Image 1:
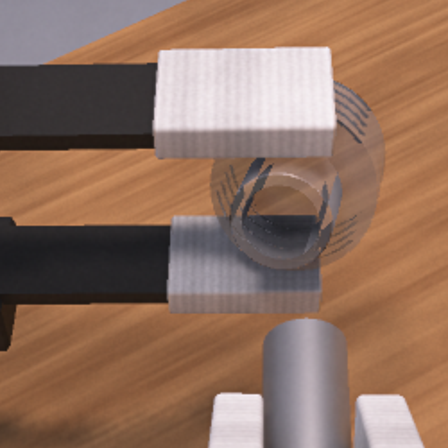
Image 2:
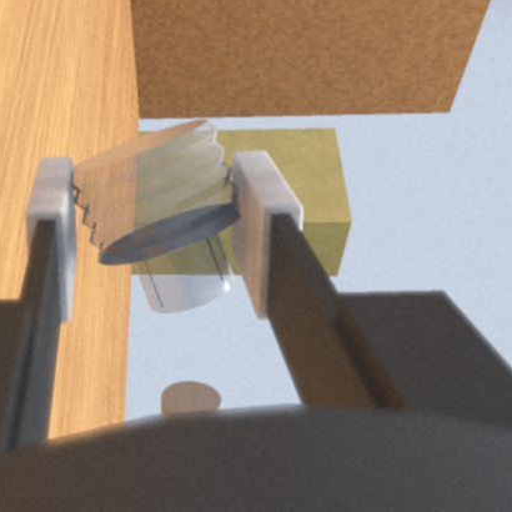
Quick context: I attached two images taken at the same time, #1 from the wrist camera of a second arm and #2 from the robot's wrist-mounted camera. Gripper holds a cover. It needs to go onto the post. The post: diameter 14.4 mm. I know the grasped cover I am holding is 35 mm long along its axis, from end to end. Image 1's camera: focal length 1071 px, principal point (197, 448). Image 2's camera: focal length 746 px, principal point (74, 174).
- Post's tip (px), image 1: (304, 346)
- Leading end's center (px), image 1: (280, 223)
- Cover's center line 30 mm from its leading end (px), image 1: (303, 163)
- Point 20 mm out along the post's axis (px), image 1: (302, 261)
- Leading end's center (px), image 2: (192, 293)
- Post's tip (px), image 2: (191, 398)
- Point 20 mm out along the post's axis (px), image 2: (191, 324)
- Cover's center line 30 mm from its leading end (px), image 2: (146, 168)
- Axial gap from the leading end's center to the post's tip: 30.0 mm
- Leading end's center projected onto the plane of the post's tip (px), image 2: (191, 408)
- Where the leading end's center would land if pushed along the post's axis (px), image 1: (280, 346)
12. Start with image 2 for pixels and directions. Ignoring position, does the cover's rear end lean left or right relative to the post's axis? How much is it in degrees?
Left, 20°
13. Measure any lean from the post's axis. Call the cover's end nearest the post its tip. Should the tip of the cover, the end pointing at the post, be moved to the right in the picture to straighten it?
No
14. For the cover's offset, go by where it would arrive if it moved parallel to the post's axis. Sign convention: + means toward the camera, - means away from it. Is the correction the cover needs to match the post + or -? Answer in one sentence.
The correction is -.
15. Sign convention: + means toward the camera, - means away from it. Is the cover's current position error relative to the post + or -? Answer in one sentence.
The error is +.
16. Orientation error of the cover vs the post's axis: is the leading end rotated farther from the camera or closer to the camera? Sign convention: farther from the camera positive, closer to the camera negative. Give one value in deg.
-8
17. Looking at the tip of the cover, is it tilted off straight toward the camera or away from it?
Toward
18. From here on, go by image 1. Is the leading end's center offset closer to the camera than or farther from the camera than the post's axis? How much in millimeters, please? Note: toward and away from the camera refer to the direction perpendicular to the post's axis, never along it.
Farther, 0.1 mm
